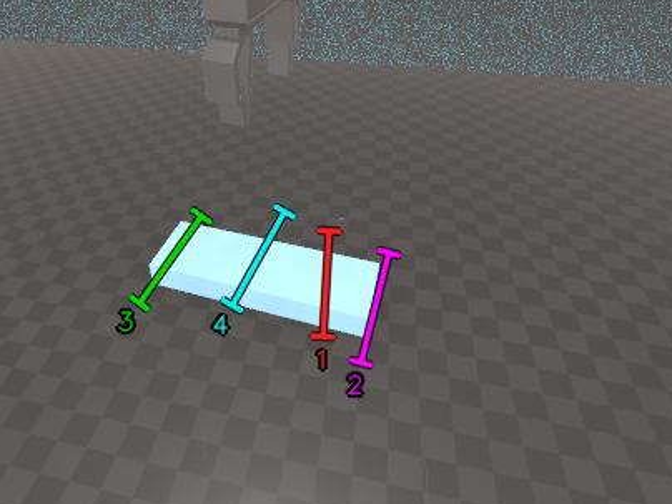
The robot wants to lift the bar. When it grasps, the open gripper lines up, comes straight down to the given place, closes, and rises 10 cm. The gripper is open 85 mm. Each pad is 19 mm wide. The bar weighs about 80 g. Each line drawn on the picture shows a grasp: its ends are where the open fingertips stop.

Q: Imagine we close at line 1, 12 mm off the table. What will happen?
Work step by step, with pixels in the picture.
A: Open fingertips: (323, 336) and (329, 230)
Way in: clear.
The fingers overlap it by 4 mm from their tips.
Width at the pads: 45 mm
Once gripped, the pads press on it about 5° from head-on.
Weight: about 80 g
Center of mass: (263, 273), 38 mm horizontally from the middle of where it's gripped
The pads can hold that.
Answer: It's held firmly, and lifts cleanly.
